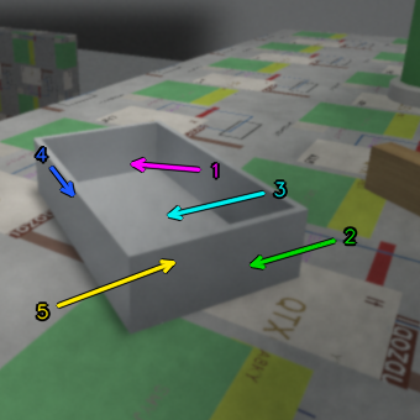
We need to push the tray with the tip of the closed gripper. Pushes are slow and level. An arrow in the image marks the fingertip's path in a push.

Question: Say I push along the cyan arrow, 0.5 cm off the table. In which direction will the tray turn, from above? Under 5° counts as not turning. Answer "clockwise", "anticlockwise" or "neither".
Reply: neither
